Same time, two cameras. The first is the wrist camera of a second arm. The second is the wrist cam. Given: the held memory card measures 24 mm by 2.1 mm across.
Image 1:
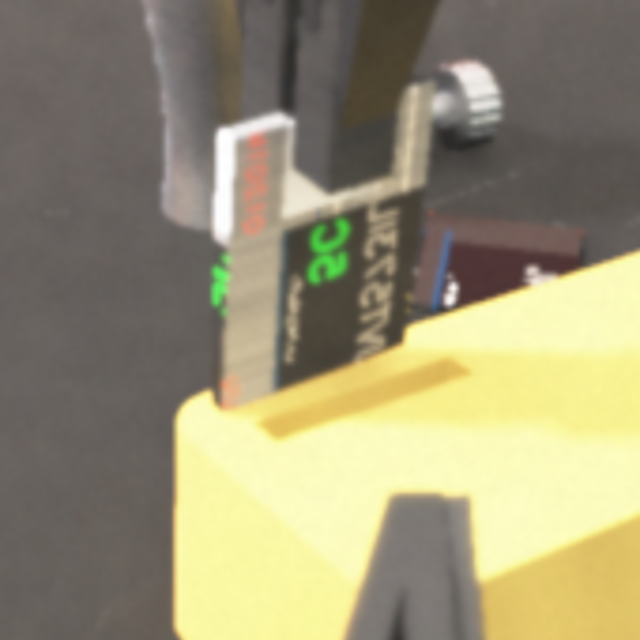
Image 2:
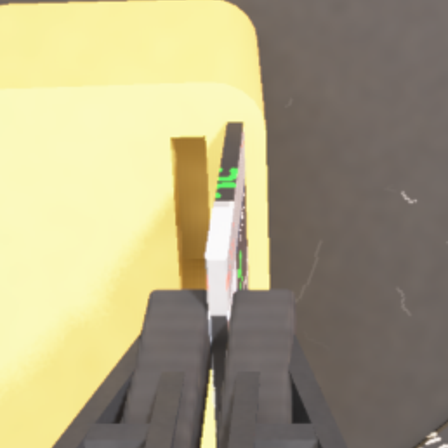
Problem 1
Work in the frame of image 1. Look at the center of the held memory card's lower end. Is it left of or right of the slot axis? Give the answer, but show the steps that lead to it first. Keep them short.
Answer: Leading end at (311, 374), slot at (366, 397)
Gap along the axis ≈ 0.8 mm
Pushed straight in, it lands at (310, 381)
Its miss has a component of 57.0 px left
Scale that way ≈ 9.46 px/mm
Offset = 57.0 / 9.46 = 6.0 mm
=> Left
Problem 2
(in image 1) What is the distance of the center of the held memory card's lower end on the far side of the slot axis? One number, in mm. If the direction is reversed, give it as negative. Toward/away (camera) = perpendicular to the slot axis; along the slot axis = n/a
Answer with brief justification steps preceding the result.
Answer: Image 1: leading end at (311, 374), slot at (366, 397)
Image 2: leading end at (238, 208), slot at (193, 228)
Let g be the gap along the axis, d the offset away from image 1's camera, and s the offset to the right in image 1
s ≈ -6.0 mm
In image 1 it looks 2.0 mm out along the axis: 0.85 g + 0.52 d + 0.01 s = 2.0
In image 2 it looks 5.6 mm across the axis (right is positive): 0.82 d - 0.58 s = 5.6
Solving: g = 0.8 mm, d = 2.6 mm
=> 2.6
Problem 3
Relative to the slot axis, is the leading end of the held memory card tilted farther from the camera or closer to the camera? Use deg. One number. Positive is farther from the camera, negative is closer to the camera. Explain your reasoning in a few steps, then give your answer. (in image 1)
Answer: Leading end at (311, 374)
20 mm back along its center line: (323, 212)
If it were straight, that would be at (320, 203)
The difference has a component of 8.1 px closer to the camera
At about 4.35 px/mm, that's 8.1 / 4.35 = 1.9 mm
Its back end leans asin(1.9 / 20) = 5° that way, so its leading end points farther from the camera
=> 5
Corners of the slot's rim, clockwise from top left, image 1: (251, 422), (449, 356), (475, 373), (275, 442)
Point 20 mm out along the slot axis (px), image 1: (380, 225)
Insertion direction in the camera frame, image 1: [-0.05, 0.85, 0.53]
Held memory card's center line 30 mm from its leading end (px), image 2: (222, 346)
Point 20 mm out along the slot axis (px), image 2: (192, 322)
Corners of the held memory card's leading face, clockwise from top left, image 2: (226, 121), (244, 121), (249, 289), (233, 289)
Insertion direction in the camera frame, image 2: [-0.08, -0.52, 0.85]
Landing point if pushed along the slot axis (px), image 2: (238, 205)
